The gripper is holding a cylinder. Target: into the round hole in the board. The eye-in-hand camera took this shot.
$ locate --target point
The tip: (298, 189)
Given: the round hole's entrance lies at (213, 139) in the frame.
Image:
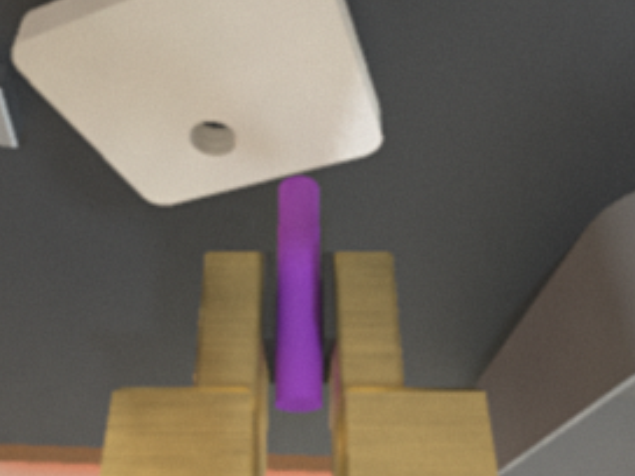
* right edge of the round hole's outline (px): (237, 140)

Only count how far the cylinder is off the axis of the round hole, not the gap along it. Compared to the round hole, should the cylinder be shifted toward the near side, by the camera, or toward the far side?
Toward the near side, 6.7 mm.

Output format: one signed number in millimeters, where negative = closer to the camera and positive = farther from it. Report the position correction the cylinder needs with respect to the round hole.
-6.7
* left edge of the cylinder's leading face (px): (279, 188)
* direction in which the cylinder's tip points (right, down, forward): [0.00, -0.89, 0.45]
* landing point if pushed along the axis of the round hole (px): (298, 167)

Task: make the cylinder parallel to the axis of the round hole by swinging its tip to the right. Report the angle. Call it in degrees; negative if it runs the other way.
0.0

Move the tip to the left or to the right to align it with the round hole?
left

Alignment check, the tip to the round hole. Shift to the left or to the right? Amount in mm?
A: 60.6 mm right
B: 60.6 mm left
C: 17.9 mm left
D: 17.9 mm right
C
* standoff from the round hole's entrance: 5.8 mm
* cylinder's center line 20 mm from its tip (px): (298, 271)
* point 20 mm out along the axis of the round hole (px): (206, 220)
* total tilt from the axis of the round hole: 0.0°
